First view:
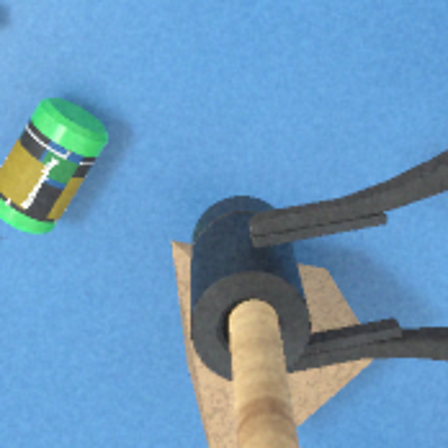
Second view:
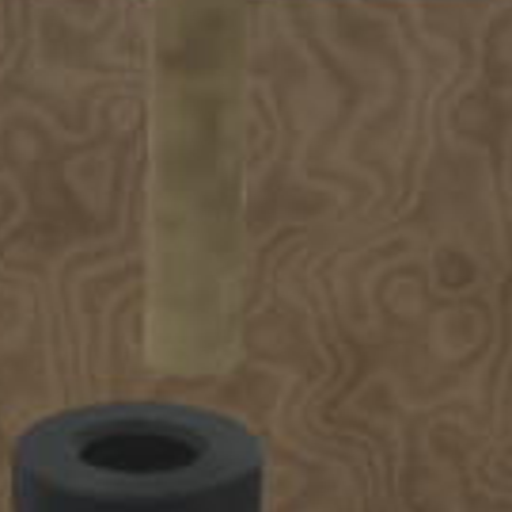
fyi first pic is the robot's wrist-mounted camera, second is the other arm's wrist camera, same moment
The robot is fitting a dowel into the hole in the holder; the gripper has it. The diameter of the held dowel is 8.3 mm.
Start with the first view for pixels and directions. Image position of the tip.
x=253, y=322
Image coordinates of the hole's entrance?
x=250, y=329
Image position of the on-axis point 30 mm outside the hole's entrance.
x=259, y=408
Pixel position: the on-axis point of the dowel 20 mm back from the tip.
x=259, y=374
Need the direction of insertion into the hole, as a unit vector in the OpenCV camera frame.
[-0.06, -0.25, 0.97]
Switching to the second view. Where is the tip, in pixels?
x=192, y=359
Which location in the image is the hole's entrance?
x=138, y=444
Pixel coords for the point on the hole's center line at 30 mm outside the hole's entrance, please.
x=142, y=102
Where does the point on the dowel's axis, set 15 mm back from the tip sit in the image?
x=196, y=187
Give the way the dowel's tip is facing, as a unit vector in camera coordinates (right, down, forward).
[-0.02, 0.98, 0.19]
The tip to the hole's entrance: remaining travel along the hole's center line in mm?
7.9 mm
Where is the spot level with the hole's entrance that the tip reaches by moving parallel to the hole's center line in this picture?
x=191, y=447
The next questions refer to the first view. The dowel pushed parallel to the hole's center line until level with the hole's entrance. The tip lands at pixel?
x=251, y=305
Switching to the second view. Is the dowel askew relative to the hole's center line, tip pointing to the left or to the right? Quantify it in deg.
0.0°
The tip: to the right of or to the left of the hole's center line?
right
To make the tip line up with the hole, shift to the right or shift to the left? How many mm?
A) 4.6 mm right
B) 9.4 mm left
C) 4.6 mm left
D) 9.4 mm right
C
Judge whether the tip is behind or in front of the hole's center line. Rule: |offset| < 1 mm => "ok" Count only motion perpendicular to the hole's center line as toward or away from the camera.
ok
